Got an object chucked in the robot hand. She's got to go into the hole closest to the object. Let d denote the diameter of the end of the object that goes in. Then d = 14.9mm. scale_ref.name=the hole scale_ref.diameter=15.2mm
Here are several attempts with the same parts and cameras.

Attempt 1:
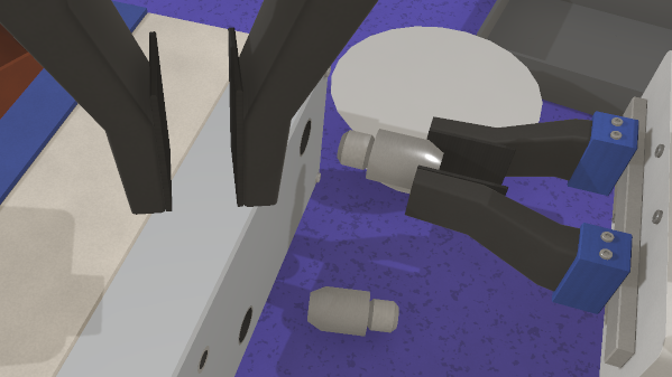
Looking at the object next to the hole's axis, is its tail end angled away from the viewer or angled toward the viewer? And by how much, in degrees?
0°
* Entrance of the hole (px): [305, 137]
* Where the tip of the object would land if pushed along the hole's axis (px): [305, 137]

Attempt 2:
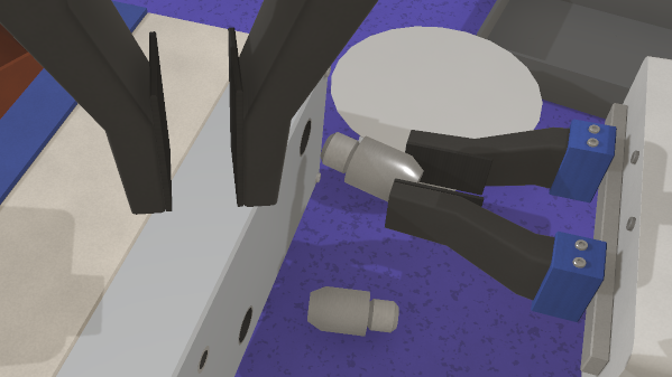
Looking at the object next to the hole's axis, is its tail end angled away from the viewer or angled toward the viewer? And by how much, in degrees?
Toward, 2°
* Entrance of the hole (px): [305, 137]
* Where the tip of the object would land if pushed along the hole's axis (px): [305, 141]

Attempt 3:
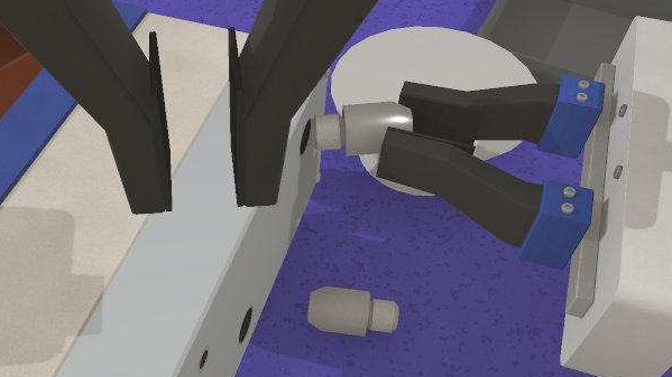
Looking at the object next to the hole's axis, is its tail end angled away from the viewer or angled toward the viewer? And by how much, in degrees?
Away, 11°
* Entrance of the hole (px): [305, 137]
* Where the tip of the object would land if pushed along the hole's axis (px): [306, 132]

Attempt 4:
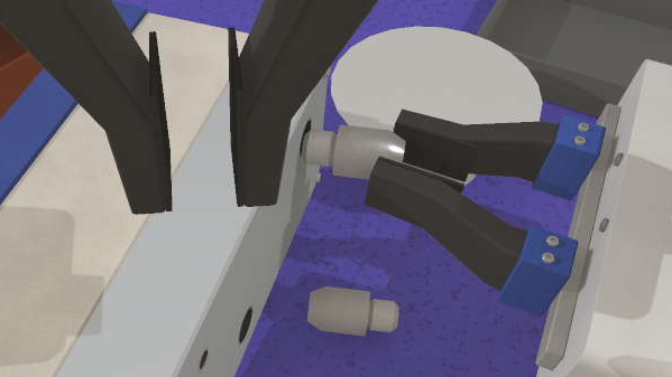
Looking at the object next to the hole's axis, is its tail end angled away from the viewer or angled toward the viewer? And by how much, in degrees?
Away, 3°
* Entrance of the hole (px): [305, 137]
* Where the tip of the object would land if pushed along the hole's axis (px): [302, 145]

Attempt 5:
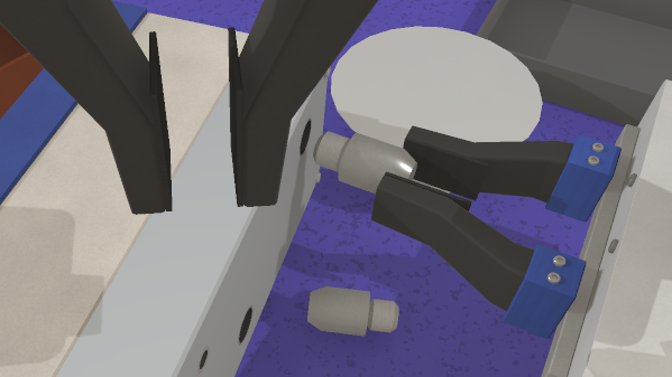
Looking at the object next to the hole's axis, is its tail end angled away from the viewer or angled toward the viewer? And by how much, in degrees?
Toward, 6°
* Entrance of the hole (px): [305, 137]
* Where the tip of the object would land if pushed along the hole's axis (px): [304, 143]

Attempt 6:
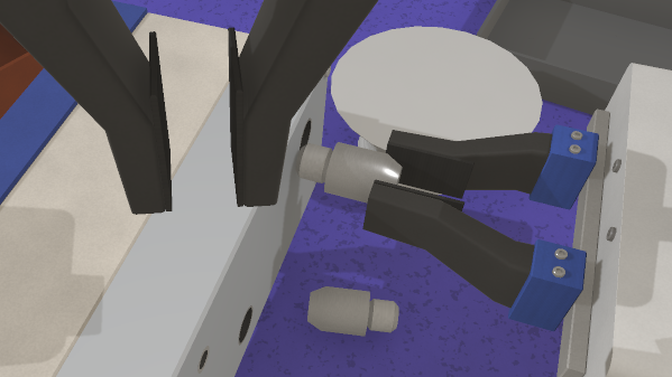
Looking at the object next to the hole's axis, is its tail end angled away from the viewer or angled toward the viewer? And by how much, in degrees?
0°
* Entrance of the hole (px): [305, 137]
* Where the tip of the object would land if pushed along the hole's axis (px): [296, 158]

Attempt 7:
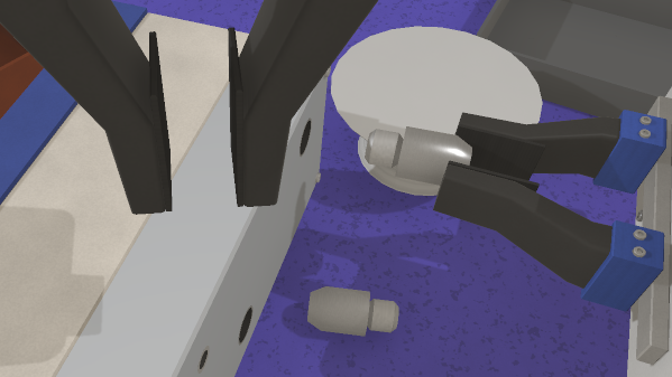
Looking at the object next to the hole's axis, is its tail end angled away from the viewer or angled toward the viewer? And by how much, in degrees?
Away, 3°
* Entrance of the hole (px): [305, 137]
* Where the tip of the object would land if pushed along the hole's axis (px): [307, 131]

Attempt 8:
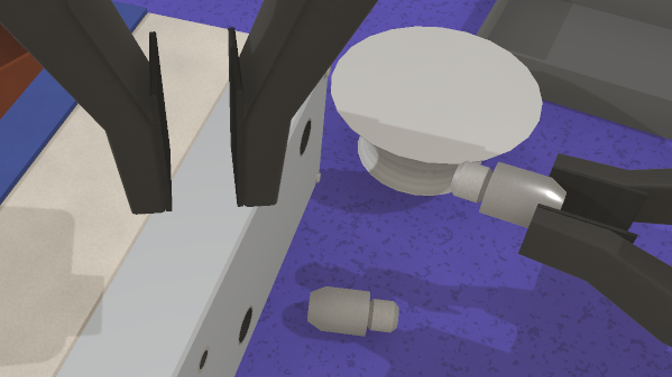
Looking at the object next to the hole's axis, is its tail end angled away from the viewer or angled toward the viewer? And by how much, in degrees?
Toward, 8°
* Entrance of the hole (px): [305, 137]
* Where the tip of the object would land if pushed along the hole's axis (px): [305, 140]
